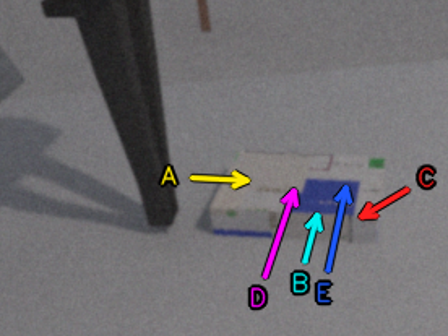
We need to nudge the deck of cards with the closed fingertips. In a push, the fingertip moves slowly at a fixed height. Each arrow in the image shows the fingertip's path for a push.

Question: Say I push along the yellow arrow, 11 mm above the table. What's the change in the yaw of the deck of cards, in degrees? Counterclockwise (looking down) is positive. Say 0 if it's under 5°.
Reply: 0
